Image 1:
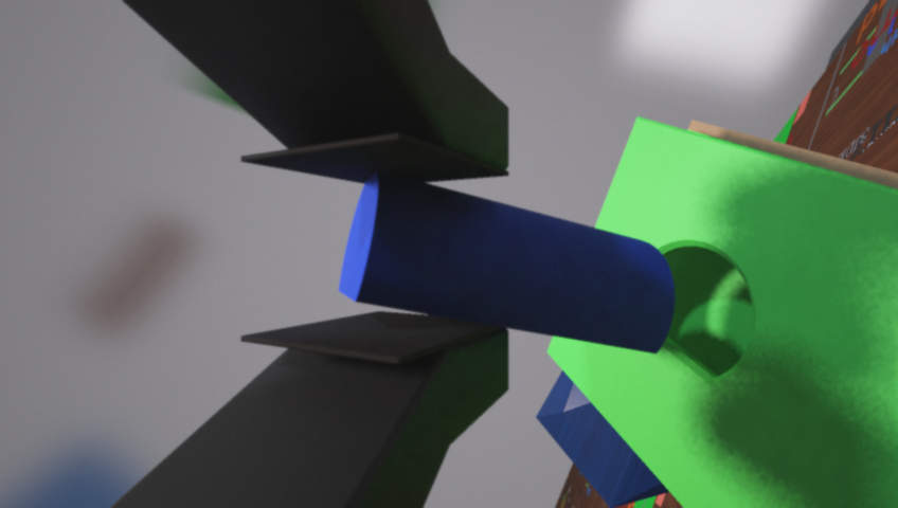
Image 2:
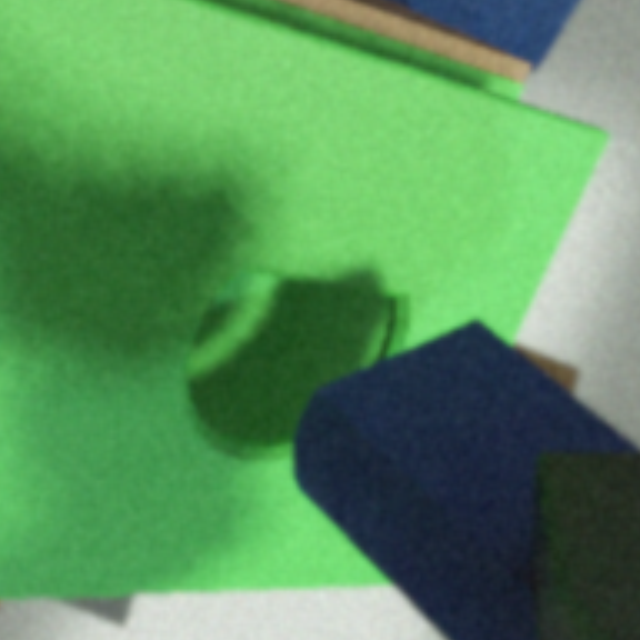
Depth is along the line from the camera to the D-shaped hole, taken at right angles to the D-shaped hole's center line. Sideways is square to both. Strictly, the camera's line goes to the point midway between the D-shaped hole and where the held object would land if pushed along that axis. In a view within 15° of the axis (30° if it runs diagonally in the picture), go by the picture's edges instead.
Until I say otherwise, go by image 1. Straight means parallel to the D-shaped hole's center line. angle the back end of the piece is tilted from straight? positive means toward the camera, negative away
-6°

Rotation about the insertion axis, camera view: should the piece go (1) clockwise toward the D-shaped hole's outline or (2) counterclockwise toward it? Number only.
1

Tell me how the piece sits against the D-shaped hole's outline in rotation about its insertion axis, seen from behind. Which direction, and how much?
Counterclockwise, 25 degrees

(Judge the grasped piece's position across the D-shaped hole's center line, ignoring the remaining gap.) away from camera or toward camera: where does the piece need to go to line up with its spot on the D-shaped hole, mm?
toward camera, 2.9 mm

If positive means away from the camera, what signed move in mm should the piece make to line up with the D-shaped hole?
-2.9 mm

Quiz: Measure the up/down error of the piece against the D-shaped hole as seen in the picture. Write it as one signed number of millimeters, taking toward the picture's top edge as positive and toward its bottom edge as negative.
+0.9 mm

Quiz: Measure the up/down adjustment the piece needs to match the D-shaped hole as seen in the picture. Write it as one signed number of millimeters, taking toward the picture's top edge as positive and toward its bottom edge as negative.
-0.9 mm

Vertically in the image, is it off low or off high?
High

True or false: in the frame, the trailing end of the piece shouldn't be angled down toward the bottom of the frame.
False

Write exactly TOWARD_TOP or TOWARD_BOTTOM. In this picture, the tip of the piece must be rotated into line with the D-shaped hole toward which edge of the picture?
TOWARD_TOP

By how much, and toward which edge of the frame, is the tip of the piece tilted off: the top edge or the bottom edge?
8° toward the bottom edge
